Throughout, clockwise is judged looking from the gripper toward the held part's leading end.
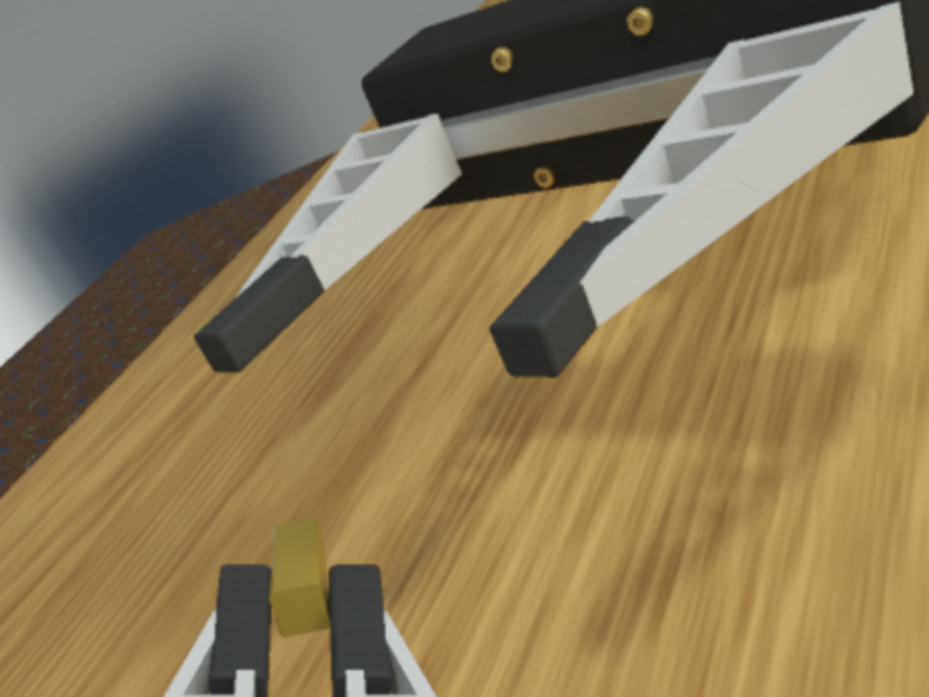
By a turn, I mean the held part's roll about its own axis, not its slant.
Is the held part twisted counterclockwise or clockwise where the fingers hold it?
counterclockwise
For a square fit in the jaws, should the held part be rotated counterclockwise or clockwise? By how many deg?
clockwise, 13 degrees
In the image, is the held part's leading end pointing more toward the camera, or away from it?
away
